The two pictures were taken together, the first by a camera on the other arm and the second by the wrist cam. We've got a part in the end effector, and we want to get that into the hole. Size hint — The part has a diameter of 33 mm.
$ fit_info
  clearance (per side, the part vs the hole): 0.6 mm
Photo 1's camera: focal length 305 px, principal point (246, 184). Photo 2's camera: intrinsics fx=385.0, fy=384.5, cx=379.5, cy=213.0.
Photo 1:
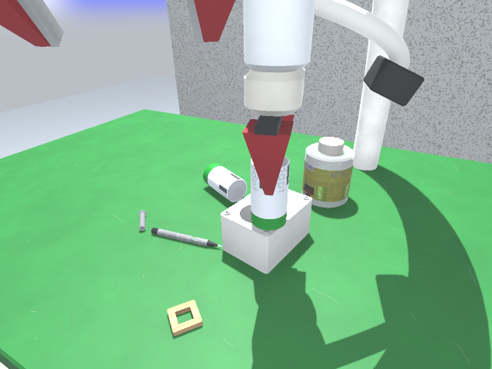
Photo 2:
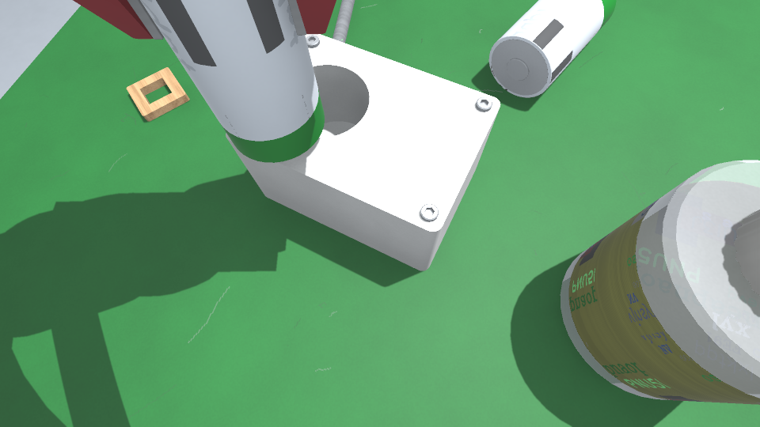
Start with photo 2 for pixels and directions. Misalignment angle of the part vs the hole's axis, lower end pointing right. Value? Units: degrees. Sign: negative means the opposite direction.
0

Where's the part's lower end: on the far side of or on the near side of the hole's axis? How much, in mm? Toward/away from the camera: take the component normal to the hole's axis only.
Near side, 8 mm

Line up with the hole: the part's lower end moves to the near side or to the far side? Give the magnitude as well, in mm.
Far side, 8 mm

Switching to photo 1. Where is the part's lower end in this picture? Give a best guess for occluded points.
(268, 219)

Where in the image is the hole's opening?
(256, 213)

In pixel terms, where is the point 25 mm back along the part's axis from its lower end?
(269, 197)

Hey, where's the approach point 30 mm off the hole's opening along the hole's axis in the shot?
(257, 187)

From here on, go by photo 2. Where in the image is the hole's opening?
(323, 99)

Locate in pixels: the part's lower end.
(277, 122)

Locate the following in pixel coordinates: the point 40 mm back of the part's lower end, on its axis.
(235, 24)

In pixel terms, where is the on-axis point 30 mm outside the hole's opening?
(307, 31)

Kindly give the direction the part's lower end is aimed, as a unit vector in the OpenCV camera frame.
[0.03, 0.41, 0.91]

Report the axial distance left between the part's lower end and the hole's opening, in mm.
4 mm

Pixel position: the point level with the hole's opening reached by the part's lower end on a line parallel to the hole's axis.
(280, 130)

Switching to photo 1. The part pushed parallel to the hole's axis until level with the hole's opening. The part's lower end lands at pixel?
(268, 223)

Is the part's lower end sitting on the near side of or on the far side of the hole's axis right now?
Near side

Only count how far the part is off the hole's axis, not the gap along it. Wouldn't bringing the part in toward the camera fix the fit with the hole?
No
